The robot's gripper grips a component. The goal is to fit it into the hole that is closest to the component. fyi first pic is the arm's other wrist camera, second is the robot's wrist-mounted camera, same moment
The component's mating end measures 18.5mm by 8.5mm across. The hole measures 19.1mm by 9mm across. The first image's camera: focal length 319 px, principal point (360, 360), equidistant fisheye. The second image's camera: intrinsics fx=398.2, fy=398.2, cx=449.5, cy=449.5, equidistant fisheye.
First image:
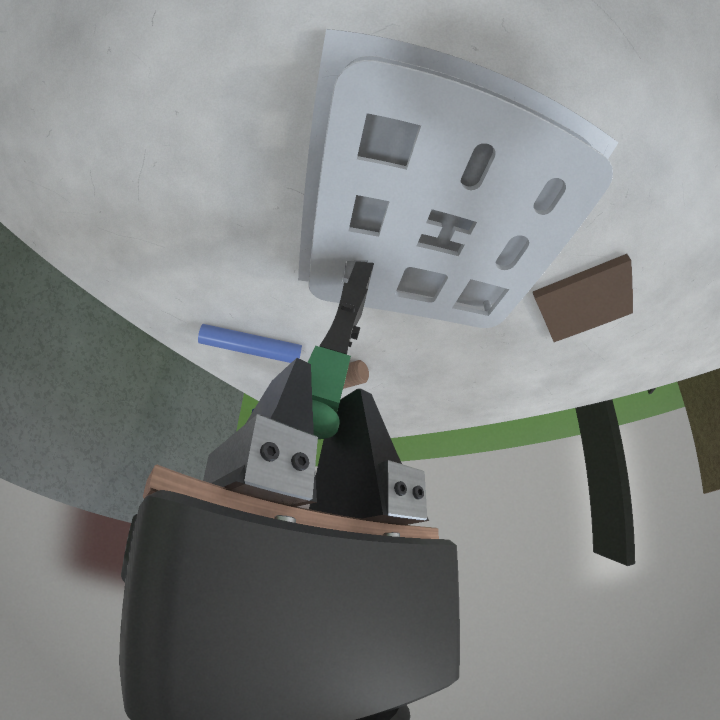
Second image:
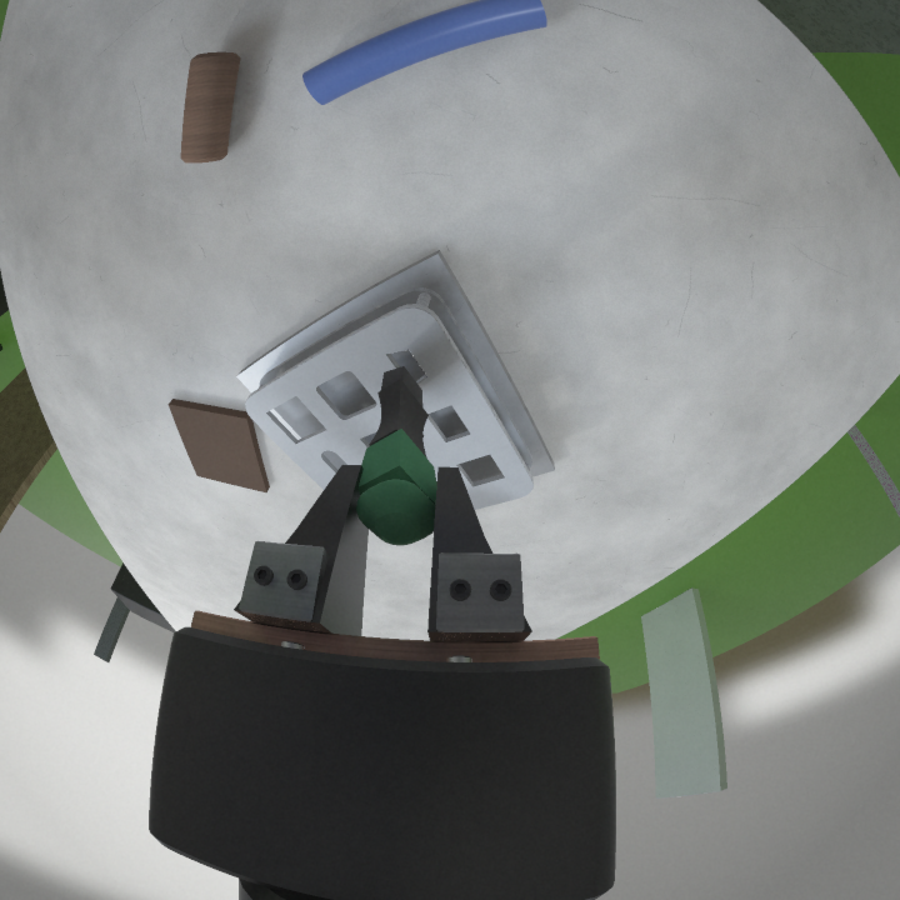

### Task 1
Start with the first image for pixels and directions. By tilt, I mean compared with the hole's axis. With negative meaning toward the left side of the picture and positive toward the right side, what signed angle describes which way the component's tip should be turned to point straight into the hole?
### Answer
-11°
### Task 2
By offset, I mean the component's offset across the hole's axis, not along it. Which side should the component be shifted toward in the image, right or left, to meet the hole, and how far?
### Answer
Left, 4.2 mm
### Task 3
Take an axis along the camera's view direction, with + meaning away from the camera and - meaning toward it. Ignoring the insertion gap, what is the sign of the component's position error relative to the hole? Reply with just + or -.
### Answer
-
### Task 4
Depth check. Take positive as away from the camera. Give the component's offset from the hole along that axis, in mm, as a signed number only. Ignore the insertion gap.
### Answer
-3.6
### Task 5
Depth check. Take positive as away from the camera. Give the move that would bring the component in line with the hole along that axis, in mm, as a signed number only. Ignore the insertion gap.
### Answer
+3.6
